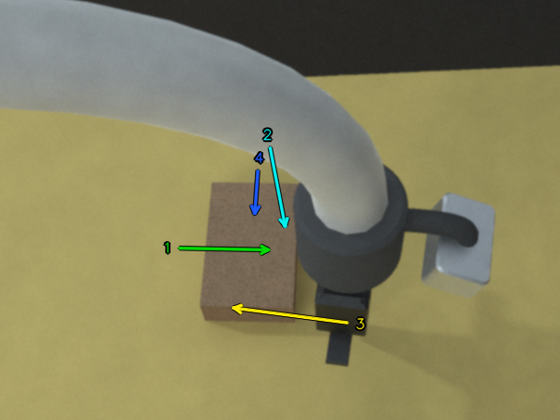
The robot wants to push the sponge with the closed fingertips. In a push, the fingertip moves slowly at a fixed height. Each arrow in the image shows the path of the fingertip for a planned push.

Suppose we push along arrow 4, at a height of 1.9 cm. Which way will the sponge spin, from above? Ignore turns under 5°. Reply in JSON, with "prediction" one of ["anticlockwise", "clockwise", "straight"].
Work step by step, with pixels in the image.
The push goes from [257, 170] to [254, 213].
In the image, it goes mostly down.
The center of mass is at [252, 251].
The push's line passes through the center of mass.
Pushing down, through the center of mass, slides it with almost no turn.
Answer: {"prediction": "straight"}
